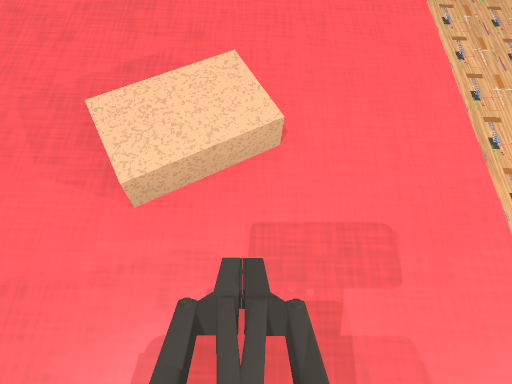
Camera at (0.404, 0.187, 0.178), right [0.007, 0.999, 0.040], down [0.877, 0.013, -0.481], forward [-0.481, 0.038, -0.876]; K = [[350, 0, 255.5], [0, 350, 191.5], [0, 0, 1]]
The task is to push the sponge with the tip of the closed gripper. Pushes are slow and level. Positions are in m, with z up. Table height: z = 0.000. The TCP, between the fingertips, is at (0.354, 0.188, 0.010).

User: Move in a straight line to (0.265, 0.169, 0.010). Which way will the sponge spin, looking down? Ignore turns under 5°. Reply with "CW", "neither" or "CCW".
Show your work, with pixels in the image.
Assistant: The push goes from (242, 266) to (212, 123).
In the image, it goes mostly up.
The center of mass is at (187, 123). Projected to the push's height, it's at (188, 127).
The push's line passes right of the center of mass.
Pushing up, right of the center of mass, turns it counterclockwise.
Answer: CCW

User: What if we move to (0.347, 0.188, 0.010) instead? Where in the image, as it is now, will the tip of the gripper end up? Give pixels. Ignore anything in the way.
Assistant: (242, 253)
